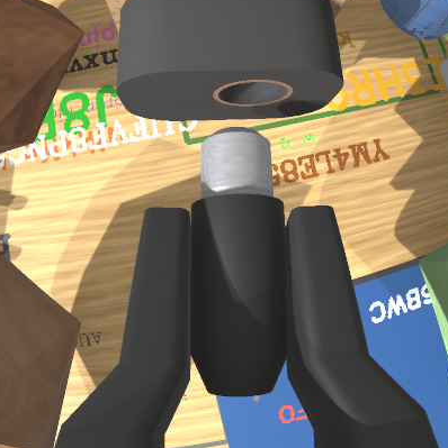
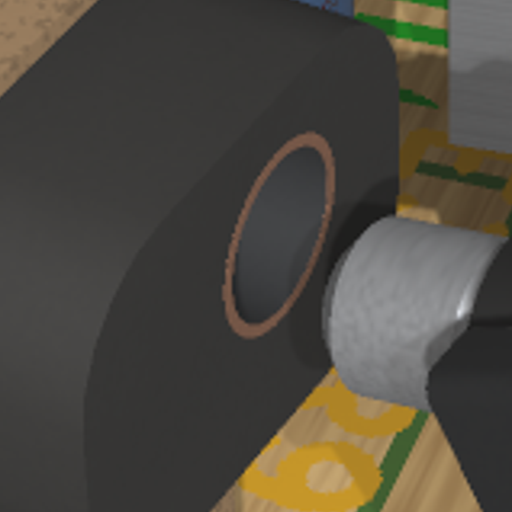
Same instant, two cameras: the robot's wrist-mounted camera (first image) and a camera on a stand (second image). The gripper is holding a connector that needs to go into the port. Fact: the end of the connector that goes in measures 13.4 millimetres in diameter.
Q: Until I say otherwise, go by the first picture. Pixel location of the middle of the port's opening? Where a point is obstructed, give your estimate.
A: (253, 93)
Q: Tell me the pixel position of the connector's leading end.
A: (235, 137)
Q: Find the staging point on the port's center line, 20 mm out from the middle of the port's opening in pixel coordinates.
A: (258, 193)
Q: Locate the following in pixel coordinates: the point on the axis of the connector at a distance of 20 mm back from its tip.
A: (238, 239)
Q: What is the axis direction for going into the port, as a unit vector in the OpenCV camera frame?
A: [-0.03, -0.96, 0.27]
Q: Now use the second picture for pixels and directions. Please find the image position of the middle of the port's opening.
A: (280, 235)
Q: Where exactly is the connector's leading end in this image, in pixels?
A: (358, 301)
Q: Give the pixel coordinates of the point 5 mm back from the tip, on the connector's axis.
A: (416, 314)
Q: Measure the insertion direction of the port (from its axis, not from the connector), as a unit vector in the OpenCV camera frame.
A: [-0.83, -0.31, 0.47]
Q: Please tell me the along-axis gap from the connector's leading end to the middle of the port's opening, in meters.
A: 0.0089
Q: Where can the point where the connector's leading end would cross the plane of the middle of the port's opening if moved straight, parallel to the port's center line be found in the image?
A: (252, 263)
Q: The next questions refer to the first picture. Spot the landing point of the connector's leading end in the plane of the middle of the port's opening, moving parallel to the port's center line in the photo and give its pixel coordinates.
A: (233, 93)
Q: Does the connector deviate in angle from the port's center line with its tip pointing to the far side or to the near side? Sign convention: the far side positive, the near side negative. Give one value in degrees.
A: 11
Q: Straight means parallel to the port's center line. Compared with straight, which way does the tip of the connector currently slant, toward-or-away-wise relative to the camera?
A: Away from the camera
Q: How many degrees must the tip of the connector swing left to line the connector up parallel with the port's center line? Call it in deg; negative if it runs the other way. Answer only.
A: 1
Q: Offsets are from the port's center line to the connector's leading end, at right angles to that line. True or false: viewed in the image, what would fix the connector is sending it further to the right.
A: True
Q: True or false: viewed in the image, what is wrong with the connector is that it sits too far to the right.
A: False
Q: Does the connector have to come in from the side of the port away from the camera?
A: No
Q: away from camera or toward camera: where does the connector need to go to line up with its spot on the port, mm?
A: away from camera, 0.8 mm
